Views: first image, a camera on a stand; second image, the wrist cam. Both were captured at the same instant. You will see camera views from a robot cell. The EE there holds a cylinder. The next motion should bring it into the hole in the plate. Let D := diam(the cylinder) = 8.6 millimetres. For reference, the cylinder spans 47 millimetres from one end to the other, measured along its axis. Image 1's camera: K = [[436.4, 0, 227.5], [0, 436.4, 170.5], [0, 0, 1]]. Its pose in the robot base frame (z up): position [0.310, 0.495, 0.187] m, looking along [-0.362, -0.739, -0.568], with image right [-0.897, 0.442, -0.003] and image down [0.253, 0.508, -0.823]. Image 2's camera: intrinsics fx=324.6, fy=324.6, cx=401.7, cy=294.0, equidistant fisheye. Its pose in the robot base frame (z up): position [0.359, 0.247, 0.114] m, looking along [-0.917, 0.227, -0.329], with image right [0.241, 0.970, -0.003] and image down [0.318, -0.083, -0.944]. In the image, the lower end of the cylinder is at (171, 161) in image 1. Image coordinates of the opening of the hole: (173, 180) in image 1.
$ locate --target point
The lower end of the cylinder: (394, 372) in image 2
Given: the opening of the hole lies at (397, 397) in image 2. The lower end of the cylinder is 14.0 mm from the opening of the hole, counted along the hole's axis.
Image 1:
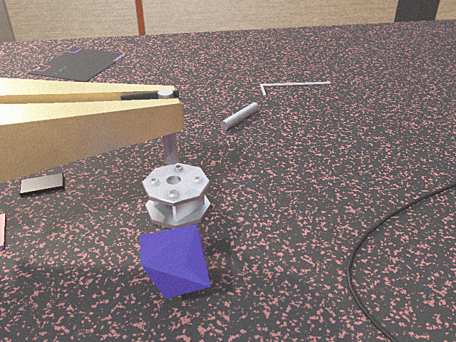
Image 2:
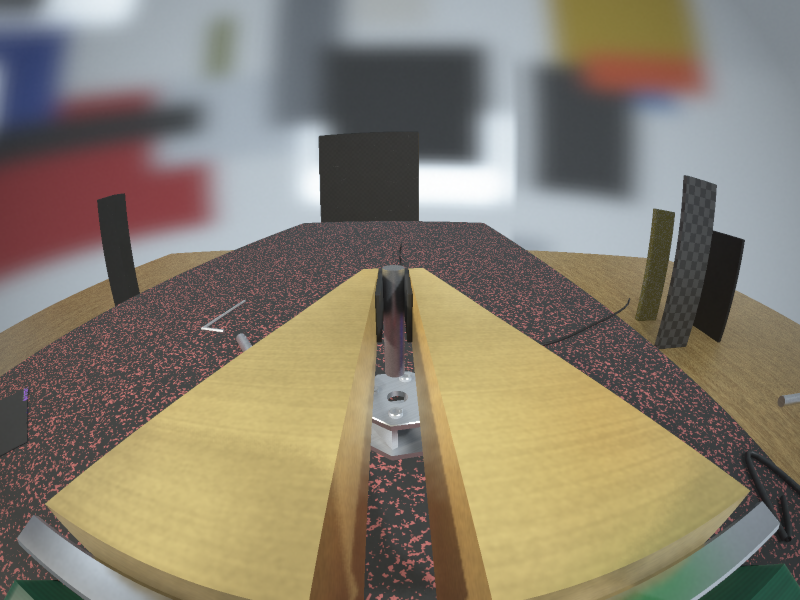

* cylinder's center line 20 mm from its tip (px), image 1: (169, 133)
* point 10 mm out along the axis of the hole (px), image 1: (172, 167)
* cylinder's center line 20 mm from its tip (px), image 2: (394, 331)
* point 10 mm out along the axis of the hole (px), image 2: (397, 379)
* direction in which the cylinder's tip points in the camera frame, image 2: [0.00, 0.94, 0.33]
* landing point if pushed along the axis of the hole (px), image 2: (395, 397)
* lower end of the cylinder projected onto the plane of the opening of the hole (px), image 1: (173, 179)
